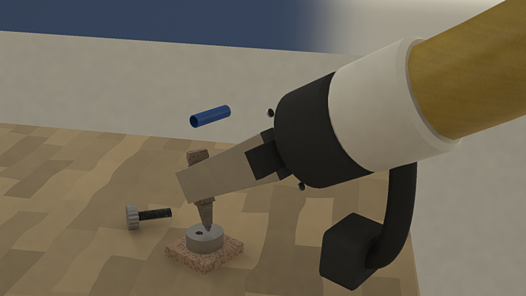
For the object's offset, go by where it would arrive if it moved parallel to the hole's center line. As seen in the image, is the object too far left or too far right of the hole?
Too far right

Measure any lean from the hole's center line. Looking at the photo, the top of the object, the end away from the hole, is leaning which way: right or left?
left

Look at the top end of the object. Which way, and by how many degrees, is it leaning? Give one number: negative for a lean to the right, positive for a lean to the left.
+8°

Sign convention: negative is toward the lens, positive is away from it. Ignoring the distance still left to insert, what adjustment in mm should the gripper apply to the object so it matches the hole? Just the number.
3

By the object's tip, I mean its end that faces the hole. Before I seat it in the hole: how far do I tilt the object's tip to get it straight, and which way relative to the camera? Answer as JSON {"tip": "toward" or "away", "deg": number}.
{"tip": "away", "deg": 6}

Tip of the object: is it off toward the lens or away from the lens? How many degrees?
Toward the lens, 6°
